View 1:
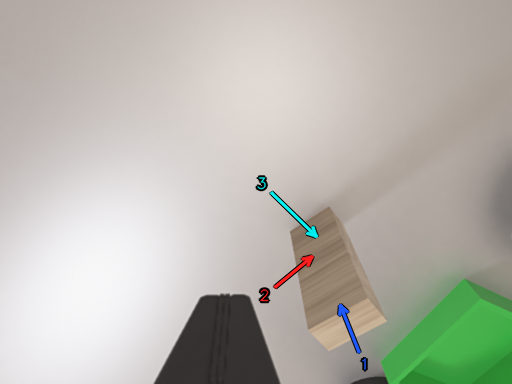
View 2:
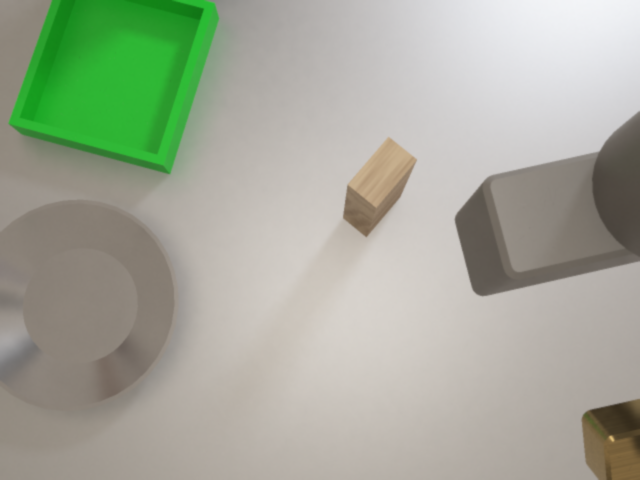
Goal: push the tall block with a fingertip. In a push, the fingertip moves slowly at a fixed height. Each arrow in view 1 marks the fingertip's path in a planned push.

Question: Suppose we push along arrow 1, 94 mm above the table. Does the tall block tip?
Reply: Yes
